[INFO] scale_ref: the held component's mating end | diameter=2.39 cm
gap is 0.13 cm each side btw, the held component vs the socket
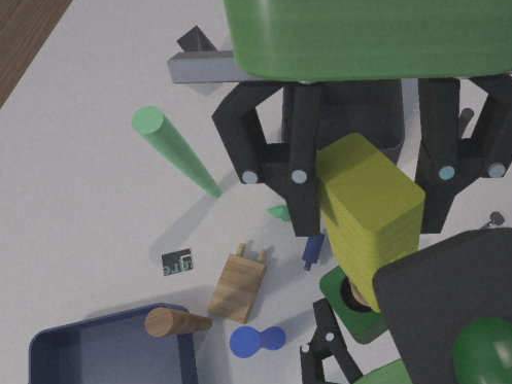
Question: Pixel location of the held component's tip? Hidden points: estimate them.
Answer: [373, 289]

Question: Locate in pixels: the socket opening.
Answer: [363, 289]

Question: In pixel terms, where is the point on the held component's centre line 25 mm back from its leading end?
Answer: [371, 269]

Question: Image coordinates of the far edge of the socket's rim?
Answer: [356, 269]

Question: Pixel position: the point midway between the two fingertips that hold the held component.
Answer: [366, 223]

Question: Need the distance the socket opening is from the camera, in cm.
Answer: 19.9 cm

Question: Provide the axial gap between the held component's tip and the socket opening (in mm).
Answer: 4.7 mm

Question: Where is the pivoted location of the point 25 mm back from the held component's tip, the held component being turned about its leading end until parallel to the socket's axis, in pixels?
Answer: [367, 270]

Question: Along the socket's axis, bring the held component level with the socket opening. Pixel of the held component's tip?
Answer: [374, 293]

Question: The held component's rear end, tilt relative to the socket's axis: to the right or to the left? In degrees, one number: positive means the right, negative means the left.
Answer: 5

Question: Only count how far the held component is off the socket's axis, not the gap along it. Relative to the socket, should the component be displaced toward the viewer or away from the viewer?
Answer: Away from the viewer

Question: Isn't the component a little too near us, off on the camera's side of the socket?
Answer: Yes
